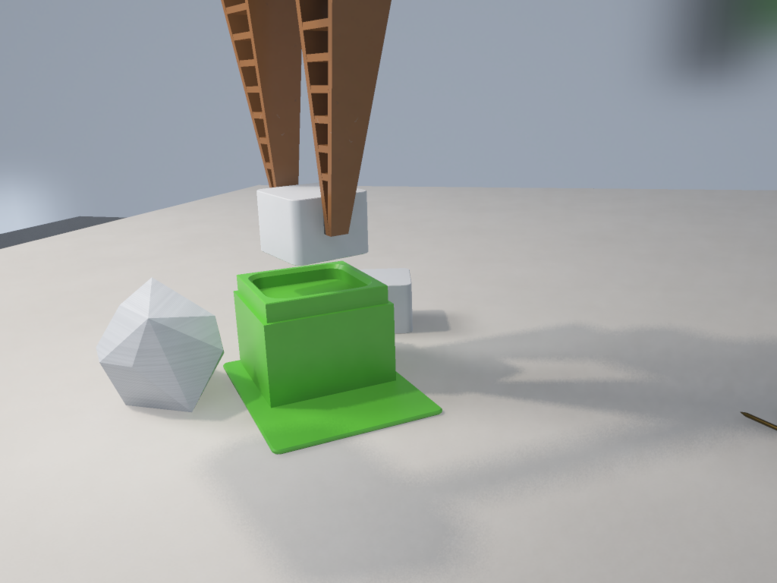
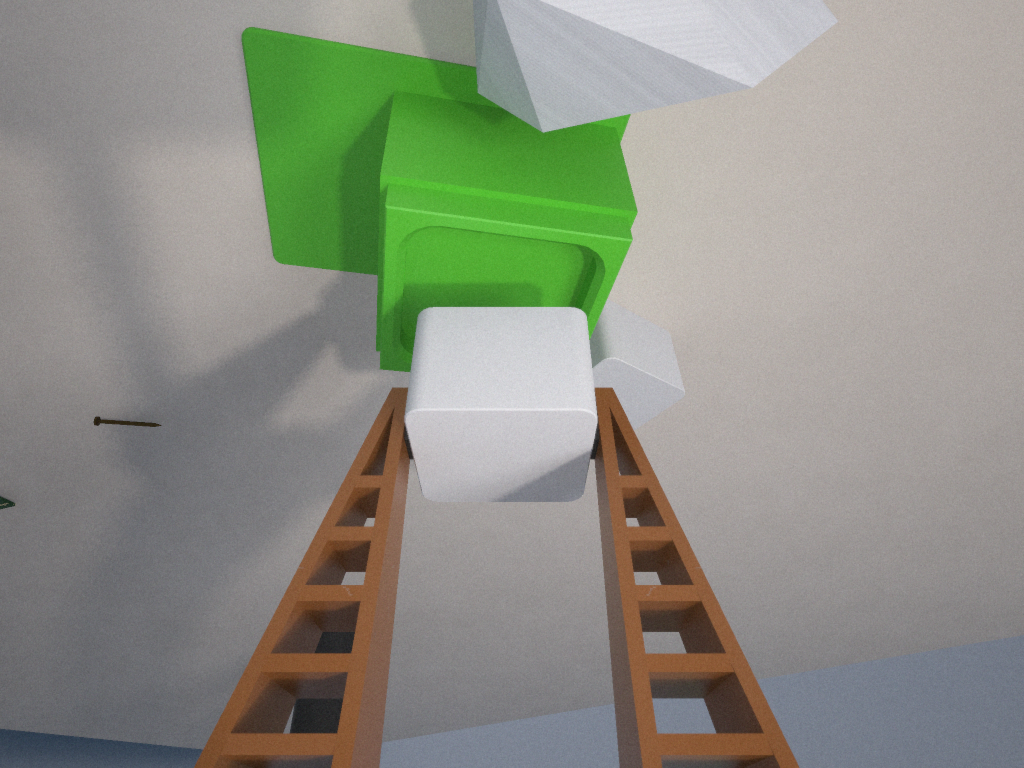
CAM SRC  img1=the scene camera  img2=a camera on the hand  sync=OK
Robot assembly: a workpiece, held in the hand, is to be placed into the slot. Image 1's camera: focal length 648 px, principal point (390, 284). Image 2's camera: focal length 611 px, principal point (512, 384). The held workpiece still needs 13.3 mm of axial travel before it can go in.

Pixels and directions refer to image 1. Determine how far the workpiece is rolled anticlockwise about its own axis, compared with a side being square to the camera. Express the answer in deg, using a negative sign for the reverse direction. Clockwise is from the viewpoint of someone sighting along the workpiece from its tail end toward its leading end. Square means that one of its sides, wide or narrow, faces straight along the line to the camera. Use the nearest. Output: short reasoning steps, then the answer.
Across its leading end, its midline runs from (276, 258) to (349, 244)
Square to the camera, that would run from (272, 253) to (355, 249)
So it's rolled about 29° anticlockwise
Answer: 29
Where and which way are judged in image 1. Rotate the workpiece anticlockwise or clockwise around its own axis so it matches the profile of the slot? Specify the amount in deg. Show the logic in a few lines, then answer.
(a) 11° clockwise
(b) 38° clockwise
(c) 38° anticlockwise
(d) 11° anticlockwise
Across its leading end, its midline runs from (276, 258) to (349, 244)
Matched to the slot, that would run from (273, 256) to (352, 246)
So it's rolled about 11° anticlockwise
Answer: a
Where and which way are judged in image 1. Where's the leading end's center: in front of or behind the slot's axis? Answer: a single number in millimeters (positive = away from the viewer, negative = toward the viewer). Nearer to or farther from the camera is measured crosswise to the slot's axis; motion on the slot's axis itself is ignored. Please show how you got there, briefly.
Image 1: leading end at (314, 251), slot at (308, 279)
Image 2: leading end at (503, 362), slot at (492, 312)
Let g be the gap along the axis, d the offset away from image 1's camera, and s the offset to the right in image 1
s ≈ 3.7 mm
In image 1 it looks 14.0 mm out along the axis: 0.97 g + 0.25 d = 14.0
In image 2 it looks 2.5 mm across the axis (right is positive): 0.89 d - 0.46 s = 2.5
Solving: g = 13.2 mm, d = 4.7 mm
Answer: 4.7
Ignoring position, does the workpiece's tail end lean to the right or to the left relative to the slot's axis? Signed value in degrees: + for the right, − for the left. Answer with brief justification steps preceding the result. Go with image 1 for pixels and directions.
Leading end at (314, 251)
30 mm back along its center line: (311, 191)
If it were straight, that would be at (310, 191)
The difference has a component of 0.6 px to the right
At about 2.06 px/mm, that's 0.6 / 2.06 = 0.3 mm
Its tail end leans asin(0.3 / 30) = 1° that way, so its leading end points to the left
Answer: 1
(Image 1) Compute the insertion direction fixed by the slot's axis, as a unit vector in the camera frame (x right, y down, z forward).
[0.03, 0.96, 0.27]
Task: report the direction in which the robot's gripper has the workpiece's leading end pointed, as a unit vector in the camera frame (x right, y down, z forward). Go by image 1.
[0.02, 0.96, 0.30]
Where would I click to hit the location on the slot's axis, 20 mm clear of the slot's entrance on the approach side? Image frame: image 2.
(493, 369)
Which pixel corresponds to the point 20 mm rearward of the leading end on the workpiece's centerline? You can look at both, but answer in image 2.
(502, 424)
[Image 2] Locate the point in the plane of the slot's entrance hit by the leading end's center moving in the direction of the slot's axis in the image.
(502, 326)
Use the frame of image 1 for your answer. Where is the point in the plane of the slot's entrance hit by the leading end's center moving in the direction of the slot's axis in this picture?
(315, 276)
